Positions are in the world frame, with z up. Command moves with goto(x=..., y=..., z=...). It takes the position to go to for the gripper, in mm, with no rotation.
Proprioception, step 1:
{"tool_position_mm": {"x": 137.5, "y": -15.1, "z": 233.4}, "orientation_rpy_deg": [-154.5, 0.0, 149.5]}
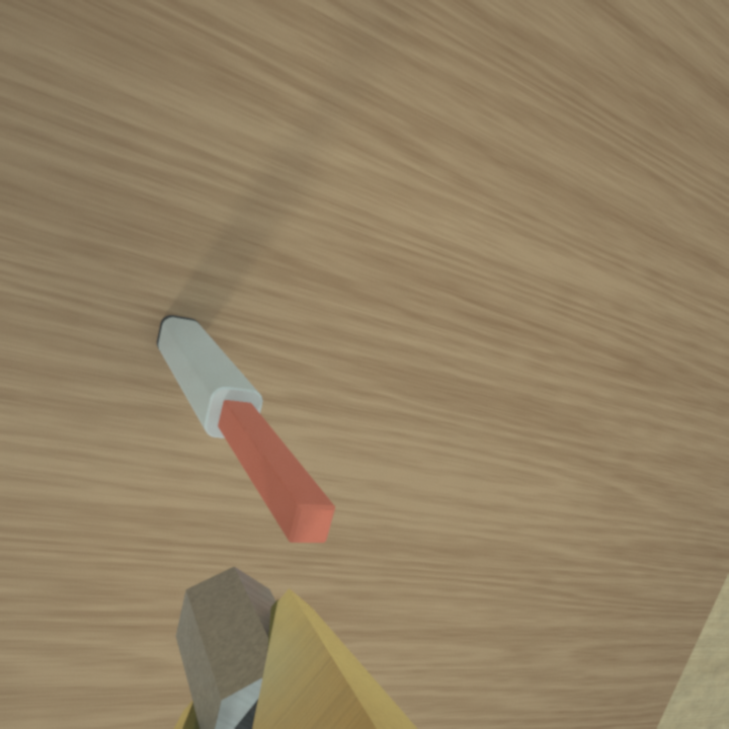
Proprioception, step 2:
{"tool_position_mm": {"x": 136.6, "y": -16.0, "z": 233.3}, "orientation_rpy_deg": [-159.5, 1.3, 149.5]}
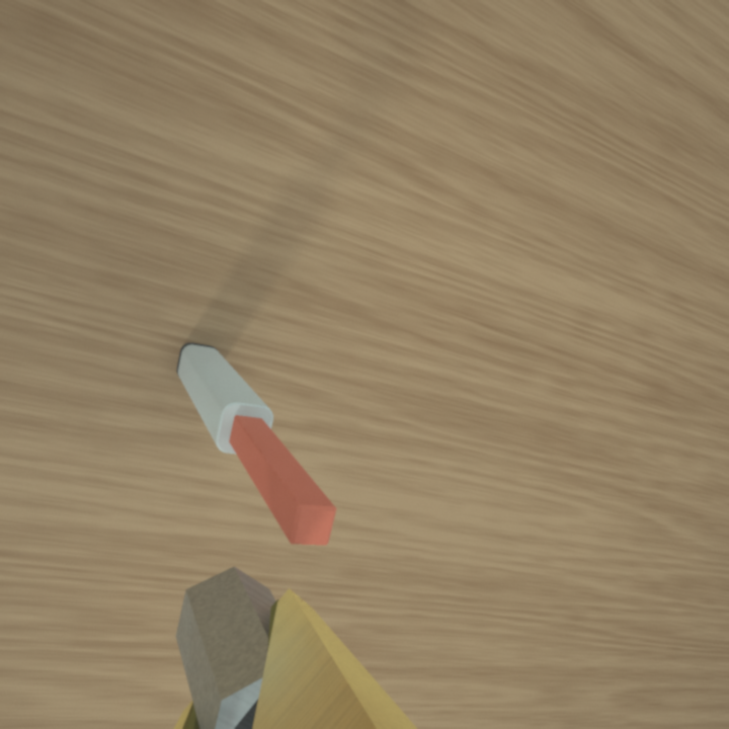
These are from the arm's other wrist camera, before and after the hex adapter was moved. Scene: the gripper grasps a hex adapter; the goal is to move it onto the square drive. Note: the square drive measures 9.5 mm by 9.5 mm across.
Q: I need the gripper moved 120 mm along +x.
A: goto(x=256.6, y=-16.0, z=233.3)
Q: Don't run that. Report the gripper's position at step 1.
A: {"x": 137.5, "y": -15.1, "z": 233.4}
